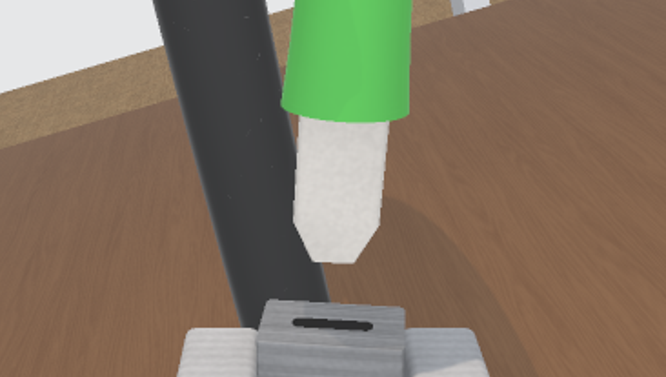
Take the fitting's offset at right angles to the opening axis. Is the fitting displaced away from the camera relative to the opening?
No
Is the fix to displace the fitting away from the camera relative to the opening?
Yes
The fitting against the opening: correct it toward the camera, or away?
away
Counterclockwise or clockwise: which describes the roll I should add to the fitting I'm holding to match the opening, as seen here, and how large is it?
Clockwise, 7.3°.
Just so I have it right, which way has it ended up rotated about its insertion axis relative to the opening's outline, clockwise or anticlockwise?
Anticlockwise
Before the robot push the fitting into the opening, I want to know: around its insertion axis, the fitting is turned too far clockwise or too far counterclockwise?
Too far counterclockwise
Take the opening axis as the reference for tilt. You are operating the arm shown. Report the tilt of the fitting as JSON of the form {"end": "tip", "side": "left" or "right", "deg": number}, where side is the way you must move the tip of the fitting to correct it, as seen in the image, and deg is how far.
{"end": "tip", "side": "right", "deg": 3.3}
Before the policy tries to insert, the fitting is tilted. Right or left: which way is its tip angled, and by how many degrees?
Left, 3.3 degrees
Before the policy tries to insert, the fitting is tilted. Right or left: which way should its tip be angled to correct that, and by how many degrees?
Right, 3.3 degrees
